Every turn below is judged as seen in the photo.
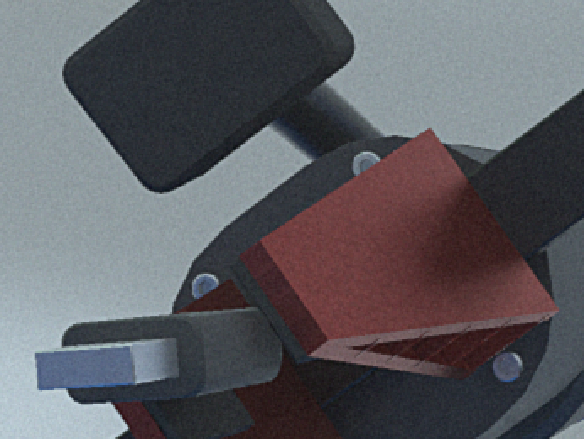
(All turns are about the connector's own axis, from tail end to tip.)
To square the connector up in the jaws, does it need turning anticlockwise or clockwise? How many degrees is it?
anticlockwise, 31.1°
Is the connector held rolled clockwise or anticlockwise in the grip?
clockwise
